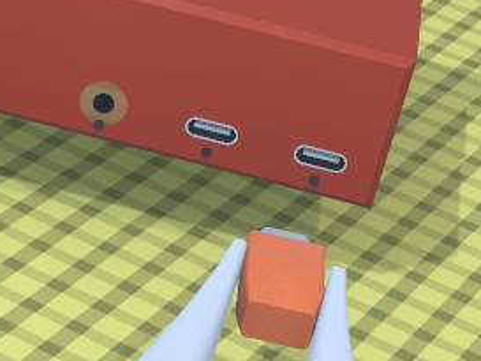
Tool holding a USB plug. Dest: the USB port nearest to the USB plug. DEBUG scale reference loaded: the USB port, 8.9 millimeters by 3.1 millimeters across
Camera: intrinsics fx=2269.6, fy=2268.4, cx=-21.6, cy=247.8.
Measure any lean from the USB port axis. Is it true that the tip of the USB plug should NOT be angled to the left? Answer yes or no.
yes

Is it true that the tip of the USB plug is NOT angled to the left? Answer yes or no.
no

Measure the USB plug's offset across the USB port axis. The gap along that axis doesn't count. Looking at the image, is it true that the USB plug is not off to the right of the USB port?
Yes
